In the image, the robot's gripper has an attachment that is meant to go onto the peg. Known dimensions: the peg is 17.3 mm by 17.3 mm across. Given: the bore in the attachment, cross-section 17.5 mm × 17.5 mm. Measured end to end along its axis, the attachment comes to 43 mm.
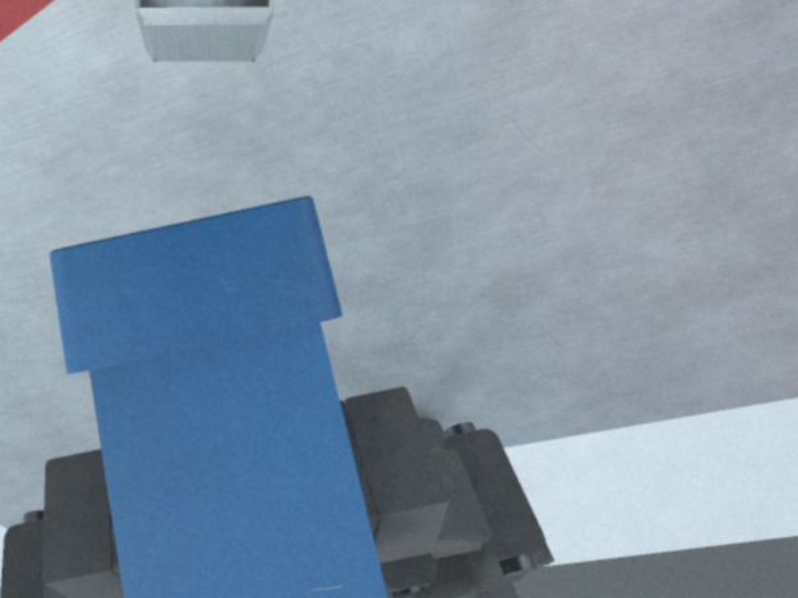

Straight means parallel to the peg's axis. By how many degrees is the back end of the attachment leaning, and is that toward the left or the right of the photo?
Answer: 12°, toward the right.

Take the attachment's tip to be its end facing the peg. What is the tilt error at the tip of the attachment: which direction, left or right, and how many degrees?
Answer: Left, 12°

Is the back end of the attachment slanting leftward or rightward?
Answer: It slants rightward.

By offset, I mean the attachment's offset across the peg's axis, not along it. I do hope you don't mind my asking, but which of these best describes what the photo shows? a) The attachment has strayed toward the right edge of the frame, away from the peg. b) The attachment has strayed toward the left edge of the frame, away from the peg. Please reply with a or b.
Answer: b

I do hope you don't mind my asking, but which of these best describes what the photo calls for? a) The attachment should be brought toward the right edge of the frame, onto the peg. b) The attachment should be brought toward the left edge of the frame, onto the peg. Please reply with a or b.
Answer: a

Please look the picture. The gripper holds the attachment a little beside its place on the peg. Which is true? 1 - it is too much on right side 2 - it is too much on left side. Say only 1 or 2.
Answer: 2
